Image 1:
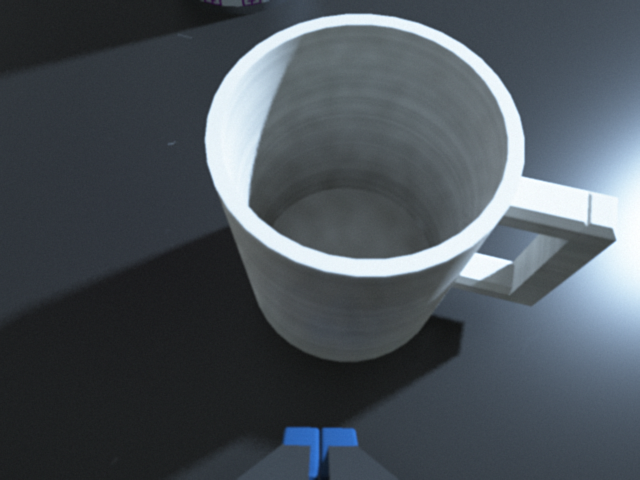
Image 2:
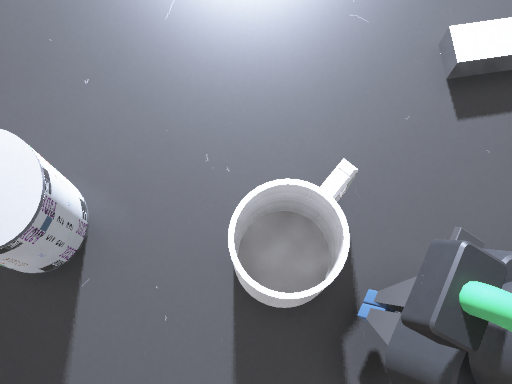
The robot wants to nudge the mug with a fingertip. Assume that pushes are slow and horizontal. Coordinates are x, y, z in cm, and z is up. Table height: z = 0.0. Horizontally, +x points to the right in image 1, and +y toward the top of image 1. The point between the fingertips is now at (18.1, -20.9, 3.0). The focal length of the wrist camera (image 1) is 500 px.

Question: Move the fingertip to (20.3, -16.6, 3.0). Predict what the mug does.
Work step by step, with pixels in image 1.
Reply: The push goes from (319, 442) to (390, 294).
In image 1, it goes mostly up.
The center of mass is at (370, 228). Projected to the push's height, it's at (368, 238).
The push's line passes right of the center of mass.
Pushing up, right of the center of mass, turns it counterclockwise.
Answer: It slides, and turns counterclockwise by about 5° (seen from above).

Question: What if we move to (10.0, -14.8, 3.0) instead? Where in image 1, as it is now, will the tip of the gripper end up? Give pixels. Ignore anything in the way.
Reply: (72, 241)

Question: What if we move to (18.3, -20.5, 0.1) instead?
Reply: (324, 435)

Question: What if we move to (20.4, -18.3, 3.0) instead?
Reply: (394, 349)
